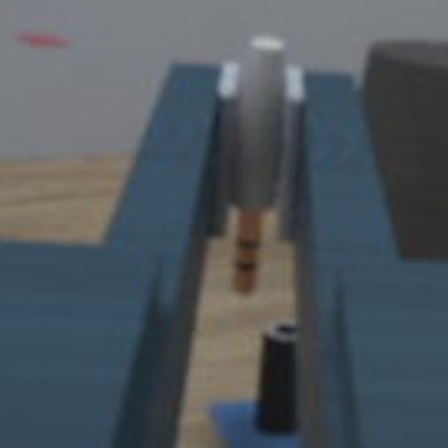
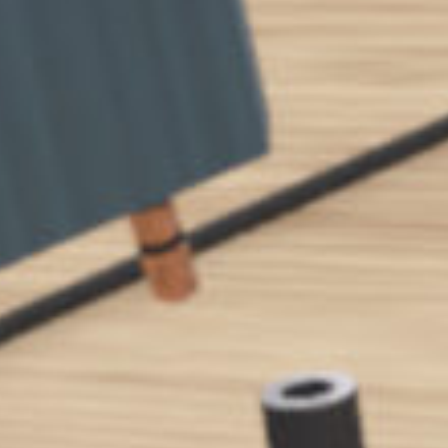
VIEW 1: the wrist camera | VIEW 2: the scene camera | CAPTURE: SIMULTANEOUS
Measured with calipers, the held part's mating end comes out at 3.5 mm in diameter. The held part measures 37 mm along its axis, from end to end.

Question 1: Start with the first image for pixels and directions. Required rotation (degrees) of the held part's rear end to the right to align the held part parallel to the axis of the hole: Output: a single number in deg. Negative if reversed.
-1

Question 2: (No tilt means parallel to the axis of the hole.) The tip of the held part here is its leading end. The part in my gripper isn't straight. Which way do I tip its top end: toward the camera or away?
Away from the camera.

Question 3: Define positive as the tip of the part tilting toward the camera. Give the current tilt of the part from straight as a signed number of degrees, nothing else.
-10

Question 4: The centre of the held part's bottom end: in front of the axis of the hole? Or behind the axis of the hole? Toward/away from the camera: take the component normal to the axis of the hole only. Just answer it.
in front

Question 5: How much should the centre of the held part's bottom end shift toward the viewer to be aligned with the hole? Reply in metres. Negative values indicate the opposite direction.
-0.006
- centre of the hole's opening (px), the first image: [286, 330]
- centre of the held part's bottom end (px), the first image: [243, 291]
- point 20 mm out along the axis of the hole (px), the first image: [299, 199]
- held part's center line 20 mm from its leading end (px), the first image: [256, 162]
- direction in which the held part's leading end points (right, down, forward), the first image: [-0.11, 0.95, 0.30]
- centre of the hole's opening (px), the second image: [307, 390]
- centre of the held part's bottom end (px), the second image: [178, 295]
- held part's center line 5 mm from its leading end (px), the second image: [159, 235]
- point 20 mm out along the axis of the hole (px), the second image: [269, 127]
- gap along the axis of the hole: 0.008 m
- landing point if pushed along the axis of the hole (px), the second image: [193, 392]
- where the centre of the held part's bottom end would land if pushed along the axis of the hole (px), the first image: [239, 341]

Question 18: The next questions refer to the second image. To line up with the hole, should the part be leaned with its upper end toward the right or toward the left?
Its upper end should be leaned toward the right.
